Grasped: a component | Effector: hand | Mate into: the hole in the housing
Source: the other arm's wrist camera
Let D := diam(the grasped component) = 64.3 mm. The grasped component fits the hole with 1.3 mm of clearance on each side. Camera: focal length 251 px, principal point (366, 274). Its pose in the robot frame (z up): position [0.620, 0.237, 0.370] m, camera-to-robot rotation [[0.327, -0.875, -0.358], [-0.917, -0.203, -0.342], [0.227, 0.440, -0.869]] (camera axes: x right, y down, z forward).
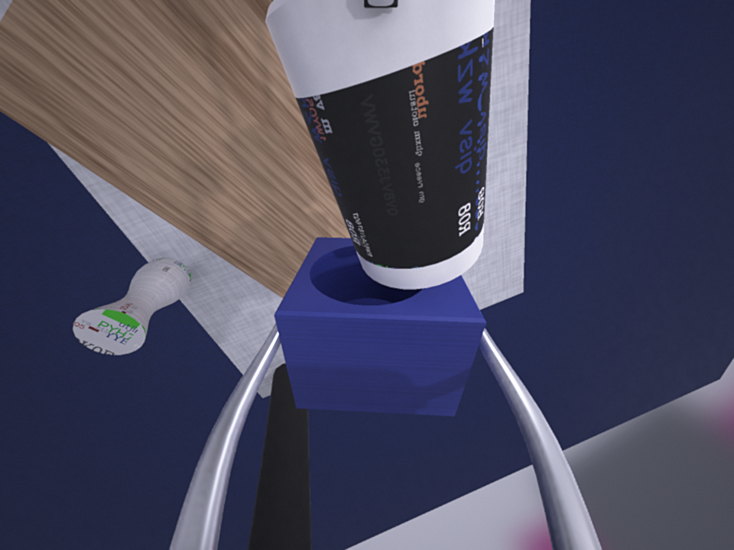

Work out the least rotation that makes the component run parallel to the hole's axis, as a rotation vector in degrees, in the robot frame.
[-1, 8, -19]
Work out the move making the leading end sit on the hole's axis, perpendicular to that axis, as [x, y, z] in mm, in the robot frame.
[-8.4, 24.3, -5.9]
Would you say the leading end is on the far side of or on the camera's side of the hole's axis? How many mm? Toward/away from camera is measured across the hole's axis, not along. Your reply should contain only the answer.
3 mm to the far side
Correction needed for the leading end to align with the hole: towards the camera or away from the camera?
towards
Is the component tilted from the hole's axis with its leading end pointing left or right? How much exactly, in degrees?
15 degrees right
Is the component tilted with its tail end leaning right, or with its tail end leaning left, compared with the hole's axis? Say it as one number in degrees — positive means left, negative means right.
15
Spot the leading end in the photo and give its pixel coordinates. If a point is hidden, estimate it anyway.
(417, 247)
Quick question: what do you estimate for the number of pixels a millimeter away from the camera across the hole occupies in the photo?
0.9
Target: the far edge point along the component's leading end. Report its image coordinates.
(413, 217)
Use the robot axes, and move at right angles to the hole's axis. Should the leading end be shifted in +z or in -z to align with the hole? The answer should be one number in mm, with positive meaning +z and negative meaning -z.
-6
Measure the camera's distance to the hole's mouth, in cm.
14.4 cm
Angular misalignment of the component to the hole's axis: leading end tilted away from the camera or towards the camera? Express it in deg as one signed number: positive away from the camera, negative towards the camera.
14
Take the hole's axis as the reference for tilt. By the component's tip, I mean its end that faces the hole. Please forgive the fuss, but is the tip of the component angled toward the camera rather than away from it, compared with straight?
No
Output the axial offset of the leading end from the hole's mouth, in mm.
14
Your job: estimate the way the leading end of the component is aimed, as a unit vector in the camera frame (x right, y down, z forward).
[0.27, 0.69, 0.67]
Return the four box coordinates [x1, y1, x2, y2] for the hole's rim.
[310, 244, 428, 305]
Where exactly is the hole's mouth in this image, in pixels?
(369, 269)
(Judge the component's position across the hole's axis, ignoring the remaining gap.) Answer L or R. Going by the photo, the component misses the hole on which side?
R
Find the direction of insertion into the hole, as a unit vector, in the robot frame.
[-0.94, -0.34, -0.08]
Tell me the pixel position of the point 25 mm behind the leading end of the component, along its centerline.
(410, 206)
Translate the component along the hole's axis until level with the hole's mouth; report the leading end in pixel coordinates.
(415, 269)
